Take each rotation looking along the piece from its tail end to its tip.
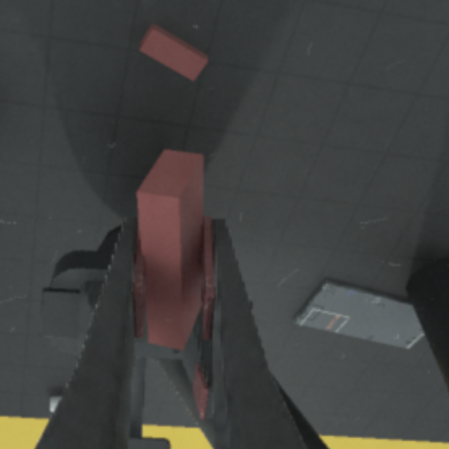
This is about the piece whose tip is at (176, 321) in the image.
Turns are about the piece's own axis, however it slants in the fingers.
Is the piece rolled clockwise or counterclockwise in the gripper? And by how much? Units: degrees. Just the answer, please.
Clockwise, 17 deg
